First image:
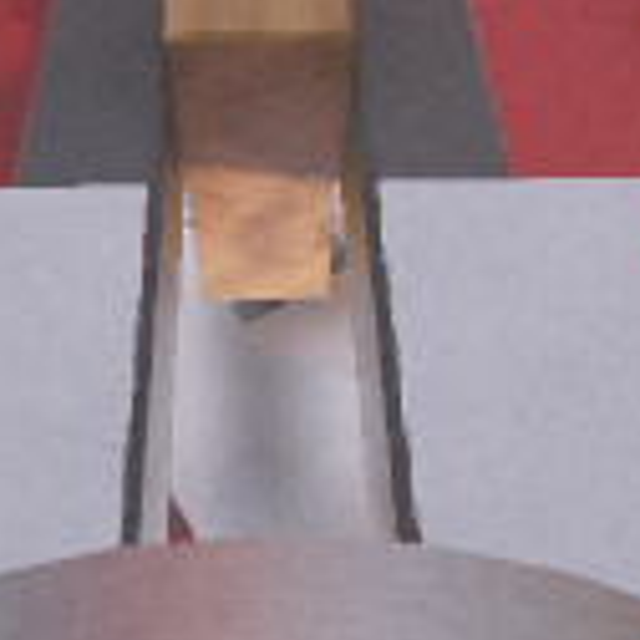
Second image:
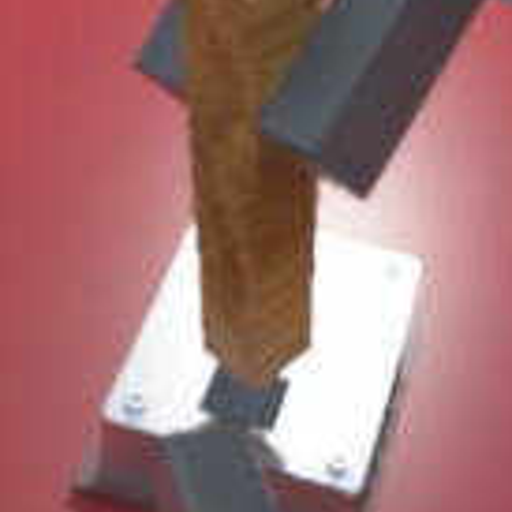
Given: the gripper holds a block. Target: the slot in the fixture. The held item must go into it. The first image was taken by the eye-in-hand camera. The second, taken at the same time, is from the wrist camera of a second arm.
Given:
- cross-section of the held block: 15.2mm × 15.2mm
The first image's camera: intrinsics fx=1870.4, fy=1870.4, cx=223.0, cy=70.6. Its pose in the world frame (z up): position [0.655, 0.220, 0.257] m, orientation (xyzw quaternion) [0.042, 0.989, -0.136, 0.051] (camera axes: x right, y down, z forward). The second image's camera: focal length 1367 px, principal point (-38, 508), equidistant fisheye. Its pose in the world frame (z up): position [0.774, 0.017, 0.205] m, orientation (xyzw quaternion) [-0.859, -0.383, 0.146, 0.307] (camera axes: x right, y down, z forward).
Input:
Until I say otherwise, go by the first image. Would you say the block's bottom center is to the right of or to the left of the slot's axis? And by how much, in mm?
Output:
0.3 mm right

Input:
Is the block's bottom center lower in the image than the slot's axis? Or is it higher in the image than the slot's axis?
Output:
lower

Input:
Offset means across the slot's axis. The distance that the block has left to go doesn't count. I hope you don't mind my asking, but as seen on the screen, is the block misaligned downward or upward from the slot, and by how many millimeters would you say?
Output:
Downward, 1.6 mm

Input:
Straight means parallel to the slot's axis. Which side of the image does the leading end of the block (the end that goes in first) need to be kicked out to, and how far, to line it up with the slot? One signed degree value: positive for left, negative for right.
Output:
-5°

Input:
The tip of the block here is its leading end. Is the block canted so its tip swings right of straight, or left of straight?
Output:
Left

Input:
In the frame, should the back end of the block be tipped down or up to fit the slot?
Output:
down

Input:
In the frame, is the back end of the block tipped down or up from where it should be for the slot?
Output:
up

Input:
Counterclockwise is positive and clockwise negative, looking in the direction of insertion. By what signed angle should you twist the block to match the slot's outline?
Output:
+28°
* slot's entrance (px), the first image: (267, 241)
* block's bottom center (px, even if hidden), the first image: (263, 239)
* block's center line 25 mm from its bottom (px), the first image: (262, 174)
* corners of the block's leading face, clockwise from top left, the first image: (205, 186), (319, 184), (322, 294), (206, 296)
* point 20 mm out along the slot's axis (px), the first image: (253, 211)
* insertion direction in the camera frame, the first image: [0.11, 0.27, 0.96]
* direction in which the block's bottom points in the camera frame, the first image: [0.03, 0.37, 0.93]
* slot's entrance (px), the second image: (245, 394)
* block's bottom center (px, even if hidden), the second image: (257, 352)
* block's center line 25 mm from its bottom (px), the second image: (256, 250)
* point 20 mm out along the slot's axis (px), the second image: (260, 317)
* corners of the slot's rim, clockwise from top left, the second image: (217, 356), (294, 379), (275, 434), (194, 410)
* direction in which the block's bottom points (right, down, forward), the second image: [0.16, 0.63, 0.76]
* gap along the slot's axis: 10.0 mm
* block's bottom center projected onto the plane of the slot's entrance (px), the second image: (249, 390)
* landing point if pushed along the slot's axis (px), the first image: (270, 253)

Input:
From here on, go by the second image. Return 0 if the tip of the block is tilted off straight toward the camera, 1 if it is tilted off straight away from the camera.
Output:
1

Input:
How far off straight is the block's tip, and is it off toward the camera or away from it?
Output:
2°, away from the camera

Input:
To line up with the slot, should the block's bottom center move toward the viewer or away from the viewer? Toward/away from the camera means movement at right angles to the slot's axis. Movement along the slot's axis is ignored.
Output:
toward

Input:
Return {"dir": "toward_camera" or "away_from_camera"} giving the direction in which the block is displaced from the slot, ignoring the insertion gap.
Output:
{"dir": "away_from_camera"}
